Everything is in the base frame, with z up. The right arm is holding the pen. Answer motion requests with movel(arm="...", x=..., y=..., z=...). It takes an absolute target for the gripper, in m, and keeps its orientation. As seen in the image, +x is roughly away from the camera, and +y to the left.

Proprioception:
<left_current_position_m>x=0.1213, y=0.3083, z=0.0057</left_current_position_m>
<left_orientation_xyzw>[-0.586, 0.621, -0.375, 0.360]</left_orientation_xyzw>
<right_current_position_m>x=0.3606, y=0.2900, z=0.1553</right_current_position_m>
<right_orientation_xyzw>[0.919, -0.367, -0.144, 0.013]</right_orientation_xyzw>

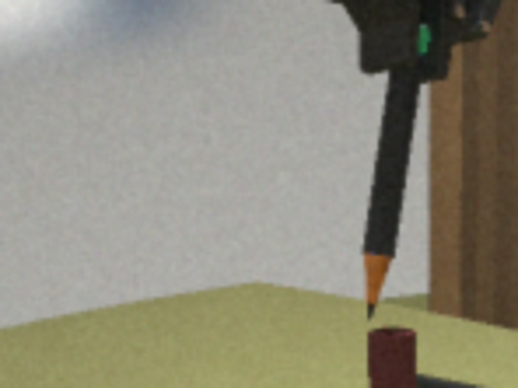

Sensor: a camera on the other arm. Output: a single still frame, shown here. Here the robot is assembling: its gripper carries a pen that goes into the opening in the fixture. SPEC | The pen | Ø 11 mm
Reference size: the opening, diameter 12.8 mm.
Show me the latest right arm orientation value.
[0.919, -0.367, -0.144, 0.013]
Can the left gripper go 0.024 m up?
movel(arm="left", x=0.1213, y=0.3083, z=0.0297)
